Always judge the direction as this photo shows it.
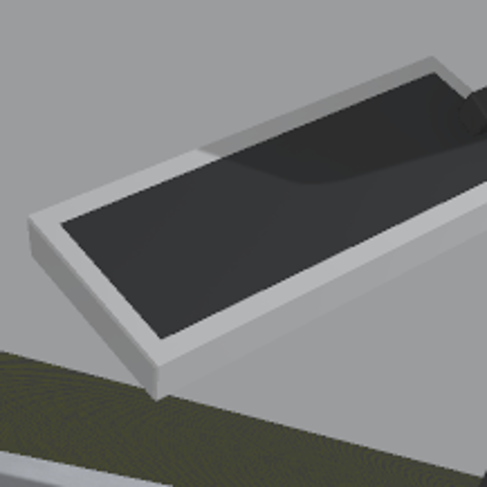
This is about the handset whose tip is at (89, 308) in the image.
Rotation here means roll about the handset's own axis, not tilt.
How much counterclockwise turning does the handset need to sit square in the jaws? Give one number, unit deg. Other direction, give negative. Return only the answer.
-15
